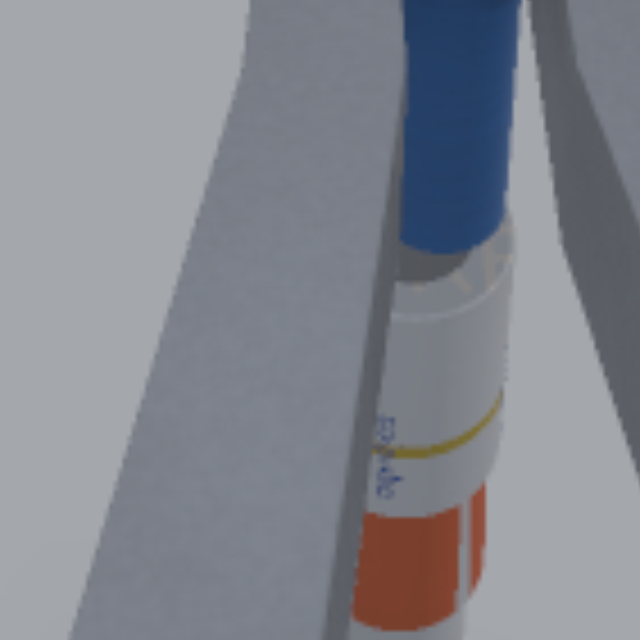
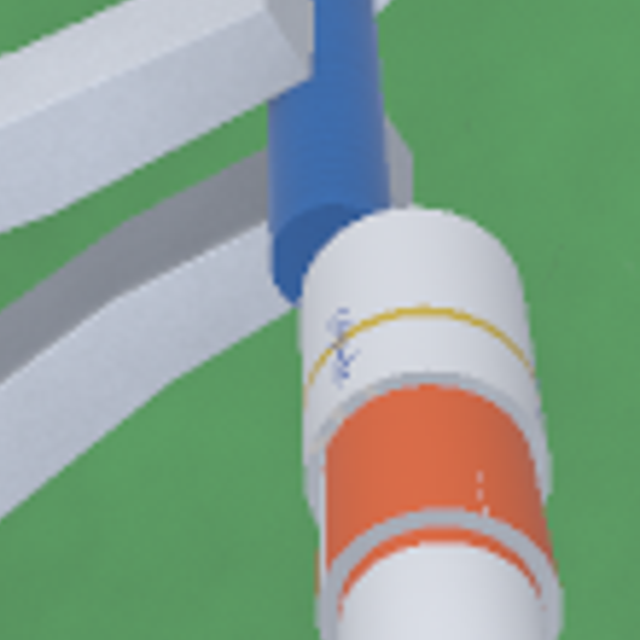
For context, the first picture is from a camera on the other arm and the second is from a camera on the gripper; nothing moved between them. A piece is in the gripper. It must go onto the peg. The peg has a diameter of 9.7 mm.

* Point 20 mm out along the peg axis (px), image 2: [339, 393]
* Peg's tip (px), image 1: [439, 199]
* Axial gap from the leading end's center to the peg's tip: 9.7 mm
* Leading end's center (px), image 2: [411, 305]
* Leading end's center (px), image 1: [409, 229]

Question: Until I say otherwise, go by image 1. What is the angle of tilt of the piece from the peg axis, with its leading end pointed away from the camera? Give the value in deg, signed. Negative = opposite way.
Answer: 0
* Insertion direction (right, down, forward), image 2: [0.01, -0.47, 0.88]

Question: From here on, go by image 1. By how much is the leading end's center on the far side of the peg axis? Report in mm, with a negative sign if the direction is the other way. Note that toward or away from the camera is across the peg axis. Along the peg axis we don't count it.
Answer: 5.3
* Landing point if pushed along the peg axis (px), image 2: [406, 243]
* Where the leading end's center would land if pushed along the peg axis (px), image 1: [413, 141]
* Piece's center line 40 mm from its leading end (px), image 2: [439, 614]
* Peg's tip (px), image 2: [332, 261]

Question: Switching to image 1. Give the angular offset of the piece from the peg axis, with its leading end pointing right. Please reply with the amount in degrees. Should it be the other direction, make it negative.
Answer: 0
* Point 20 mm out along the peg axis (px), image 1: [430, 377]
